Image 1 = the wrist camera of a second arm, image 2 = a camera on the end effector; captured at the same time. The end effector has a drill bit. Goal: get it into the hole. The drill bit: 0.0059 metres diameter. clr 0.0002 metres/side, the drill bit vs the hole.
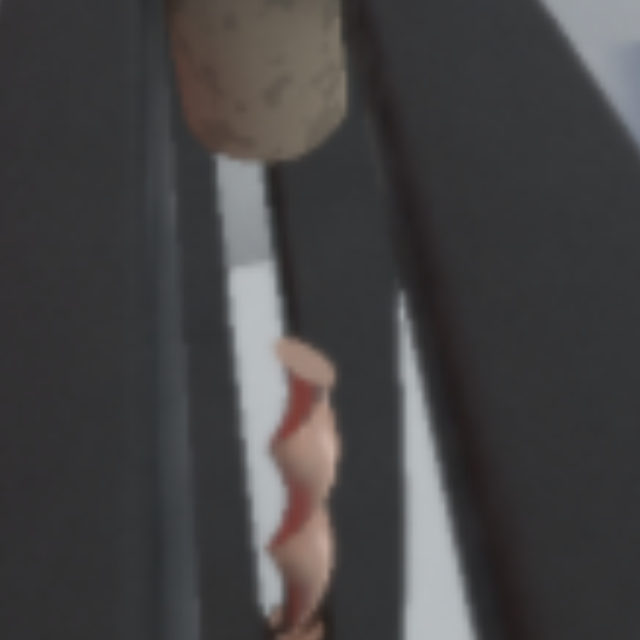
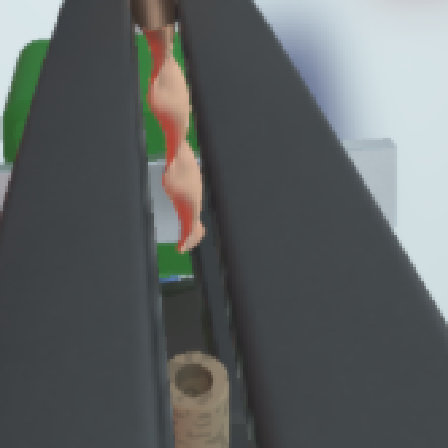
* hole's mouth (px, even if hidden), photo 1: [265, 103]
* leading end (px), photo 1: [303, 361]
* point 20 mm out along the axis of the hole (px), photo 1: [292, 285]
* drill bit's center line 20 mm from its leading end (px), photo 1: [299, 508]
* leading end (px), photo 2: [190, 239]
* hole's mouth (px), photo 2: [193, 379]
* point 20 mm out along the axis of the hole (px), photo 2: [191, 286]
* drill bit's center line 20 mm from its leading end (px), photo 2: [173, 131]
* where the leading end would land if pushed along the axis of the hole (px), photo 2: [194, 379]
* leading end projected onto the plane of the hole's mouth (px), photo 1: [266, 103]

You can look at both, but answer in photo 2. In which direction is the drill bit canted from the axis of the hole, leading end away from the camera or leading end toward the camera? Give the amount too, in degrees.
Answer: 0°

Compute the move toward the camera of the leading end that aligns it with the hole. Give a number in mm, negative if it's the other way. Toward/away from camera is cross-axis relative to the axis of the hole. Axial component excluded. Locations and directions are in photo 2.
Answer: 0.0

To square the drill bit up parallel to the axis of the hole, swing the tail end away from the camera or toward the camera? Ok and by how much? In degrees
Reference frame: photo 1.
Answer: 0°
